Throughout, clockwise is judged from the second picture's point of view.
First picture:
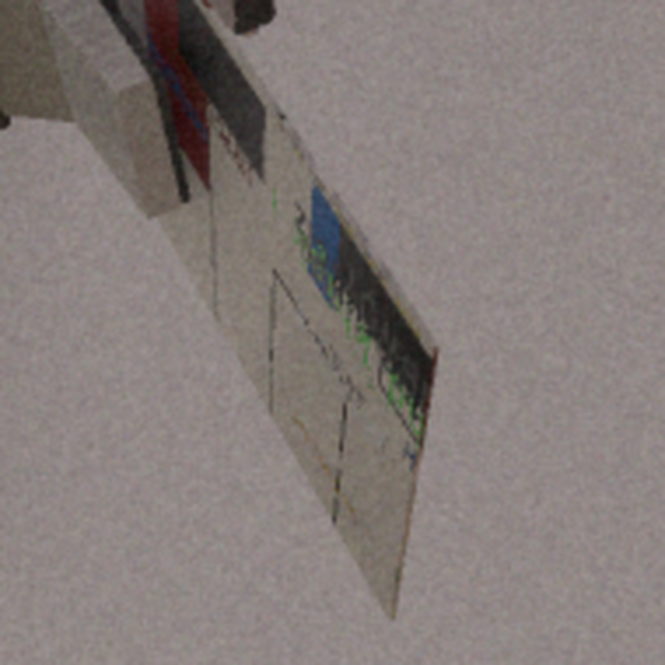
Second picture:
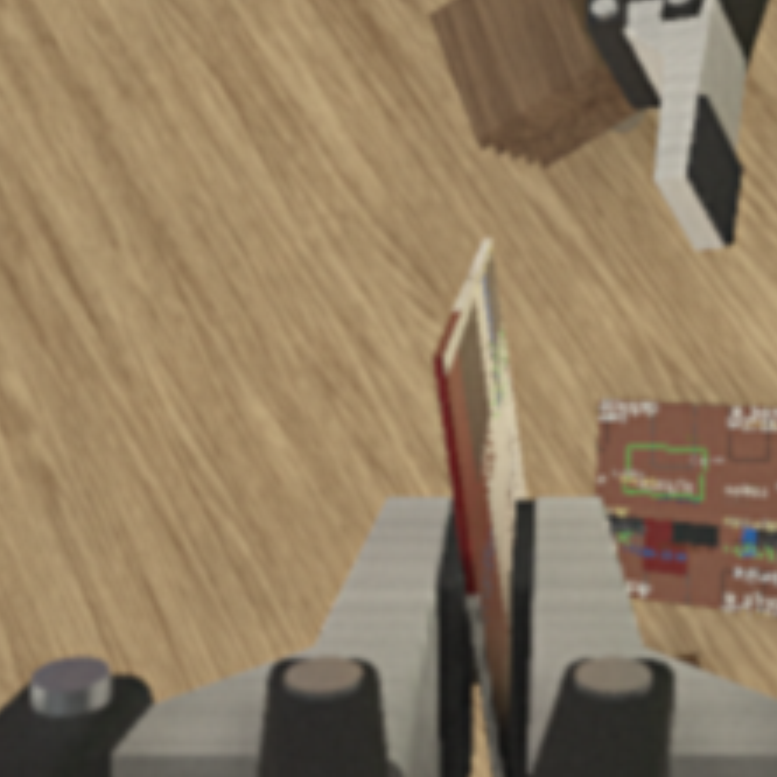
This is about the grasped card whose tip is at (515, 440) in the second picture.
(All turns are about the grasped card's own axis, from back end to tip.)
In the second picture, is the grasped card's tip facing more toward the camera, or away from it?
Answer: Away
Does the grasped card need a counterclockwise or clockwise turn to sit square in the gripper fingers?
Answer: Clockwise
